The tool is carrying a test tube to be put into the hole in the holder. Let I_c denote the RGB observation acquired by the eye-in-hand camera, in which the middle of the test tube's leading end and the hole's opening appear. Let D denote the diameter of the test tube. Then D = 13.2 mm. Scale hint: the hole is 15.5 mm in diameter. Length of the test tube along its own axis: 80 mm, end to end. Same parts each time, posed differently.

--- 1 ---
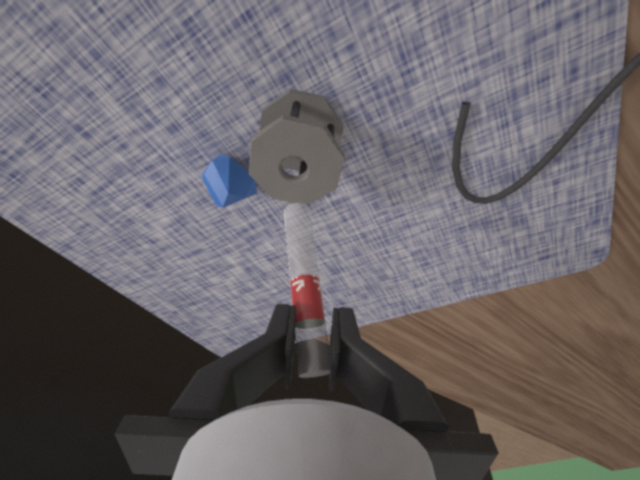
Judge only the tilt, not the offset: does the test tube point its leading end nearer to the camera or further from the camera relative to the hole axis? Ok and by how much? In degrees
13 deg nearer
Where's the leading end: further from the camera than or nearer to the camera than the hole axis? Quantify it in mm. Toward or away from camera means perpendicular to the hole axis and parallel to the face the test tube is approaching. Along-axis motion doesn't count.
5.5 mm further
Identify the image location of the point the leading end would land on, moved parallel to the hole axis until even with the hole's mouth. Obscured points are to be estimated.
x=300, y=178
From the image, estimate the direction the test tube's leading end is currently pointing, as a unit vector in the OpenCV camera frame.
[-0.13, -0.85, 0.51]
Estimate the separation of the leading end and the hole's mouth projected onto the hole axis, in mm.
27.7

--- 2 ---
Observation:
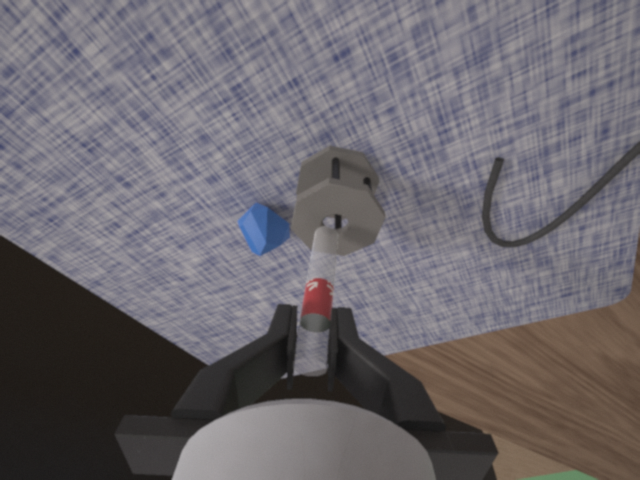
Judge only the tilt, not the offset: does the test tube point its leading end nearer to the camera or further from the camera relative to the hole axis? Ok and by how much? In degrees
3 deg further
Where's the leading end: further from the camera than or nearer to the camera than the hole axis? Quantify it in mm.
0.5 mm nearer
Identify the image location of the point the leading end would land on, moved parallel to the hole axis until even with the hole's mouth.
x=326, y=225
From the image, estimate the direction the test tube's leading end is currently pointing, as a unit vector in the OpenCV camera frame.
[0.10, -0.64, 0.76]
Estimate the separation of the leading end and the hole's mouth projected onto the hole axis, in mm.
7.8

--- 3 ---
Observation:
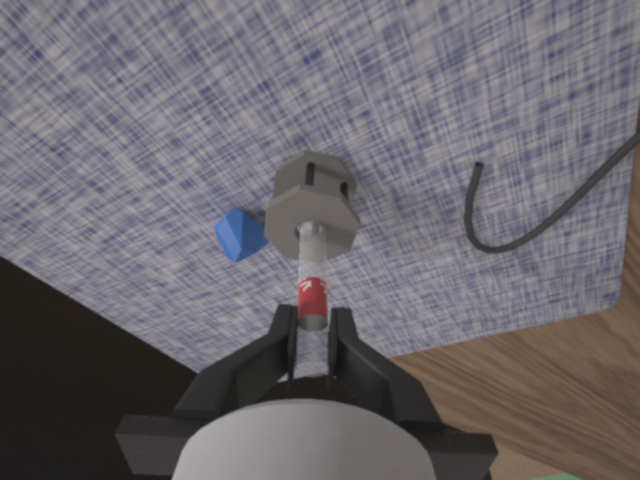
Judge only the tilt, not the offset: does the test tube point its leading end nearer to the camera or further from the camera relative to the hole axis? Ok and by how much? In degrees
0 deg
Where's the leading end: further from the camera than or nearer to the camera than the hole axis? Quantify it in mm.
3.4 mm nearer
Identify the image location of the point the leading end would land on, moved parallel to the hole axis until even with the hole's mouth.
x=312, y=228
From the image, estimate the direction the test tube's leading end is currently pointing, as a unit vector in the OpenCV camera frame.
[-0.02, -0.69, 0.72]
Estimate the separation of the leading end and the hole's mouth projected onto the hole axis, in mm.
0.4

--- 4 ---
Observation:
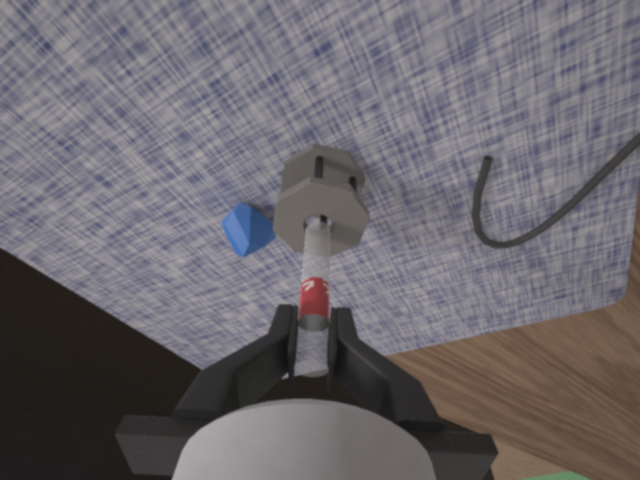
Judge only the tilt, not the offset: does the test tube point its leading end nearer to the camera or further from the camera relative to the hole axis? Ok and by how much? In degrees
0 deg
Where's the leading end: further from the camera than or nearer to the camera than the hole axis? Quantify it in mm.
0.0 mm
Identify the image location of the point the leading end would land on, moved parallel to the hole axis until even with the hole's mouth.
x=318, y=226
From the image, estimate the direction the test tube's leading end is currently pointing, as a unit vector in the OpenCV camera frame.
[0.03, -0.69, 0.73]
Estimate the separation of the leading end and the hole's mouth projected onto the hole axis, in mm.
2.7

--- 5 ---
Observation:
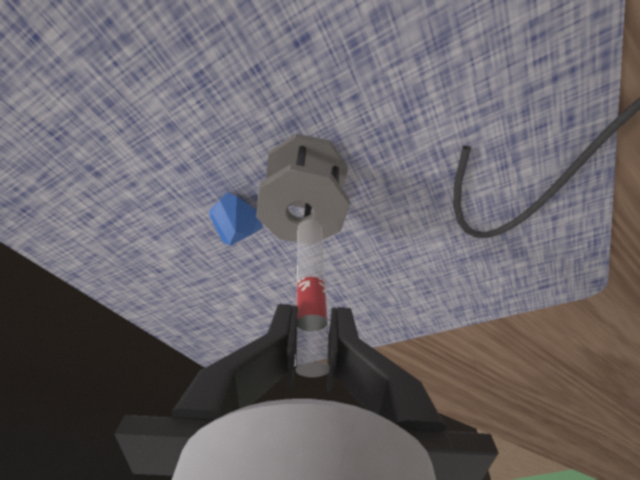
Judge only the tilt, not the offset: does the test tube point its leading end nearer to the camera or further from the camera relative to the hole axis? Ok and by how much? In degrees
1 deg nearer
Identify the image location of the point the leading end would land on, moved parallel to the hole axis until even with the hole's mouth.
x=310, y=213
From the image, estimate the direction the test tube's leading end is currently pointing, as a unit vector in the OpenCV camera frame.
[-0.04, -0.71, 0.71]
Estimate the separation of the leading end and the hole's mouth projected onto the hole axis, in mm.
11.9

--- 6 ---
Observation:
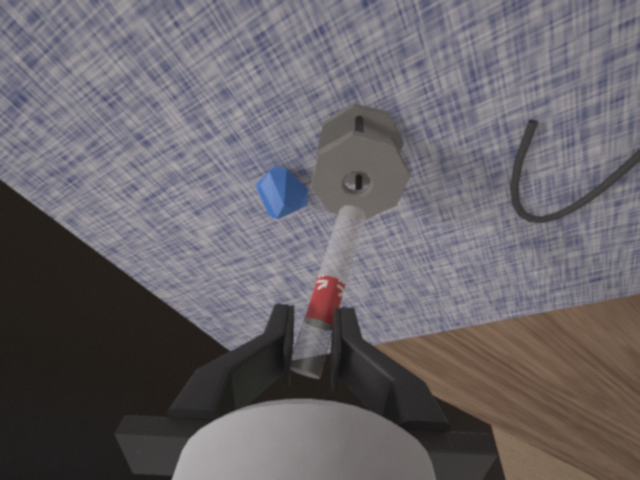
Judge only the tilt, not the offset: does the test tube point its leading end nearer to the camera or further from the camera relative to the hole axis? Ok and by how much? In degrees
15 deg nearer
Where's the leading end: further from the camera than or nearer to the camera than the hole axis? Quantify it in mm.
1.3 mm further
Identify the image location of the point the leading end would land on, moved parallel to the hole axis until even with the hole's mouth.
x=353, y=186
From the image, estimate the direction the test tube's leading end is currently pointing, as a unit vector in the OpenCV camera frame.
[0.29, -0.83, 0.48]
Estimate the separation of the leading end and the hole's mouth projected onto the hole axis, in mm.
23.2

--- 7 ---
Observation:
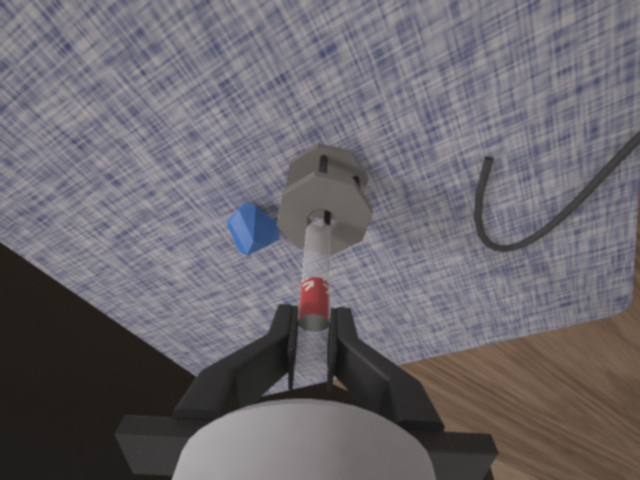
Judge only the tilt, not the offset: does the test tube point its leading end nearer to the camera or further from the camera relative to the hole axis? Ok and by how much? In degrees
4 deg nearer
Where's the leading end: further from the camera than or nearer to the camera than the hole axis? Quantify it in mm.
0.7 mm further
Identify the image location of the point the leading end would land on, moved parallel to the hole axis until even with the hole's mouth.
x=318, y=222
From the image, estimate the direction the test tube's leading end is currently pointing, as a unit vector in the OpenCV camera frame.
[0.03, -0.69, 0.73]
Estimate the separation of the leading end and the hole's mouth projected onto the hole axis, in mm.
6.5

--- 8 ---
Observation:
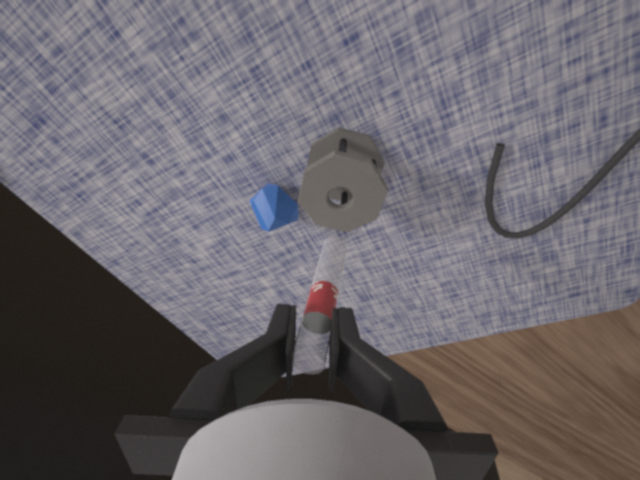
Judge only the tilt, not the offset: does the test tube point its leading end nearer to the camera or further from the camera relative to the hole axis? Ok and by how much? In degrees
5 deg further
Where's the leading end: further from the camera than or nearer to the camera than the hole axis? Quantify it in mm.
13.4 mm further
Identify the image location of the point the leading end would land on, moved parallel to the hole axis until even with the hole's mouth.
x=338, y=216
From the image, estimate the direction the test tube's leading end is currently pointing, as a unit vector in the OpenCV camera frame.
[0.17, -0.54, 0.82]
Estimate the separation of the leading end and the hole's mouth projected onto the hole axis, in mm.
27.6
